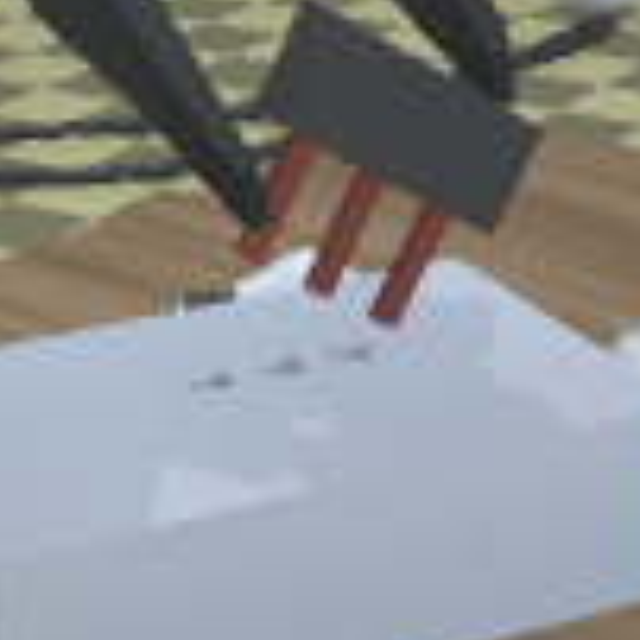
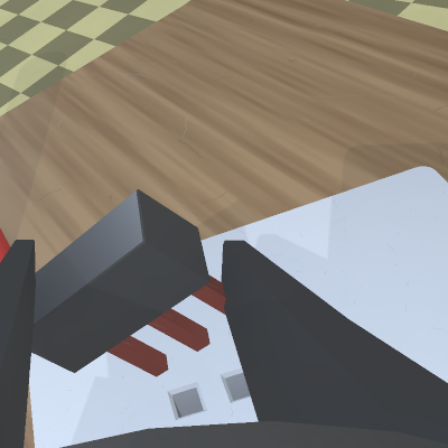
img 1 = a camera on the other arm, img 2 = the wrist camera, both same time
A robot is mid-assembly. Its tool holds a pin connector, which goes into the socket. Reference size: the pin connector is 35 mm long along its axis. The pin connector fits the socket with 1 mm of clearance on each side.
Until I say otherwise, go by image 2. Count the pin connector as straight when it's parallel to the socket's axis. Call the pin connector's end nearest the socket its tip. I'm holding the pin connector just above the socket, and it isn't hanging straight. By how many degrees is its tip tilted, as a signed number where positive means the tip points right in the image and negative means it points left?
30.5°
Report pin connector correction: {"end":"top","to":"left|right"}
{"end":"top","to":"right"}
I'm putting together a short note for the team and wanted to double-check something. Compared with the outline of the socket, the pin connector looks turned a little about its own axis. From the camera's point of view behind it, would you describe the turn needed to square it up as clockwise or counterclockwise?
Counterclockwise
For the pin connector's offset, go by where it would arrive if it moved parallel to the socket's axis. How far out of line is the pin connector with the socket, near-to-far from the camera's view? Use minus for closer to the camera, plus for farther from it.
+4 mm
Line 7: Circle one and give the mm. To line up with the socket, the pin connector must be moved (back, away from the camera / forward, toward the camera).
Forward, toward the camera, 4 mm
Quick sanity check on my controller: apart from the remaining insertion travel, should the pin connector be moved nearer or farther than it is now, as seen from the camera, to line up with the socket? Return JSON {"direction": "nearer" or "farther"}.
{"direction": "nearer"}
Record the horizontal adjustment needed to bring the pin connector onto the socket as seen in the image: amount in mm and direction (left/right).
4 mm right
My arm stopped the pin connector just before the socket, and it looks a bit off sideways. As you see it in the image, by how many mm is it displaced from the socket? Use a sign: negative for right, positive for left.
+4 mm
